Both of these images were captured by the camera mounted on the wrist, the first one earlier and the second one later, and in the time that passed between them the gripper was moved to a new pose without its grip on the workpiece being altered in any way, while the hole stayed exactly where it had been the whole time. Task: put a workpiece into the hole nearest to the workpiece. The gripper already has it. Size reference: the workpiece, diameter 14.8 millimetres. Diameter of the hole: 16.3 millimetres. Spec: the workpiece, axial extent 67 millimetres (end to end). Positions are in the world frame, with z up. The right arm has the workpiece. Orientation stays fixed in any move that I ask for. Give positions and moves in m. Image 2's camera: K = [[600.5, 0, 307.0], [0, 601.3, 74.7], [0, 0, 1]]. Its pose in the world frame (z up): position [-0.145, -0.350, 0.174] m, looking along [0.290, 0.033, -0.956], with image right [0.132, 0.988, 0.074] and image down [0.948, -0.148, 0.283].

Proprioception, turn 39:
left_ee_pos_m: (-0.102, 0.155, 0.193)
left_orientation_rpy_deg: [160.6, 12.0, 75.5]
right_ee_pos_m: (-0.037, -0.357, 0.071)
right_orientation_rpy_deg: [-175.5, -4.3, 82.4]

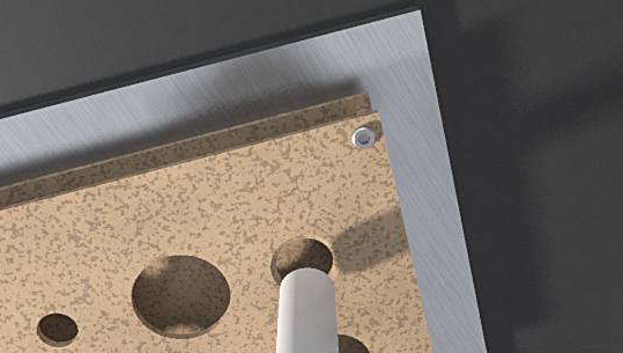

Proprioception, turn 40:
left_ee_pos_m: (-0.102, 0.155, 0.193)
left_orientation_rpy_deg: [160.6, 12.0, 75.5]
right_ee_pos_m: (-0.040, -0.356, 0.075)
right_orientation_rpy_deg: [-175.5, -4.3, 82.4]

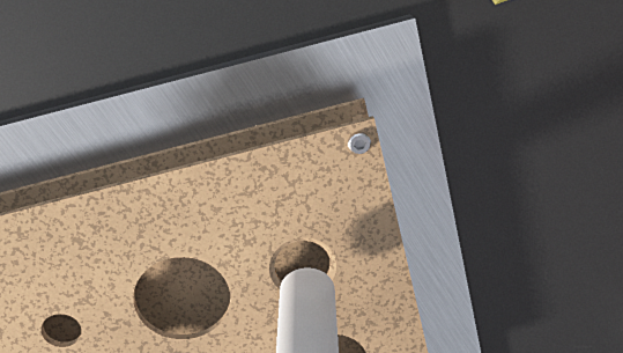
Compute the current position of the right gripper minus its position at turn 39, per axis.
(-0.003, 0.001, 0.004)
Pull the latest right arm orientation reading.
[-175.5, -4.3, 82.4]
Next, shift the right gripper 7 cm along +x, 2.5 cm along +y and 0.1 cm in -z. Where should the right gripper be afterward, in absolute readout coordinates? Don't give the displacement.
(0.030, -0.331, 0.074)
